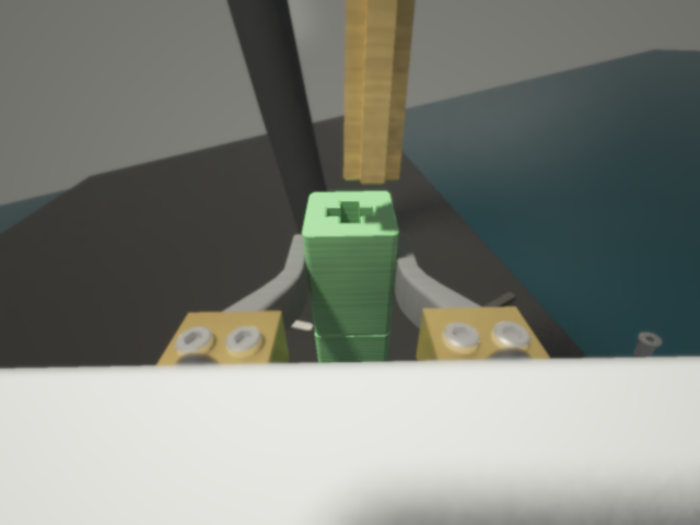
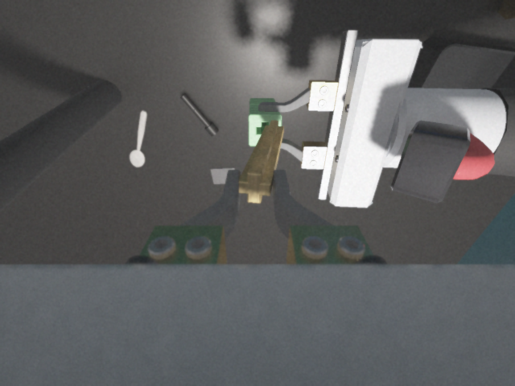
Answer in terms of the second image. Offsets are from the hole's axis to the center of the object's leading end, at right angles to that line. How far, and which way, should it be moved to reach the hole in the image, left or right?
6.5 mm left

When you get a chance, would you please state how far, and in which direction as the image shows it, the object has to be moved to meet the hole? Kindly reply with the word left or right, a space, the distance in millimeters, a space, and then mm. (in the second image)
left 6.5 mm

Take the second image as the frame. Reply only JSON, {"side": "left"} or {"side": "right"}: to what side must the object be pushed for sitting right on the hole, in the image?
{"side": "left"}

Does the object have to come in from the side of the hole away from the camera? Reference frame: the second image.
No

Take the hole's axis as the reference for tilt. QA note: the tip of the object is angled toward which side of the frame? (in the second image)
Right

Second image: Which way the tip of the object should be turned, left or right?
It should be turned to the left.

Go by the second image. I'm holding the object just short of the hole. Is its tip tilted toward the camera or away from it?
Away from the camera.
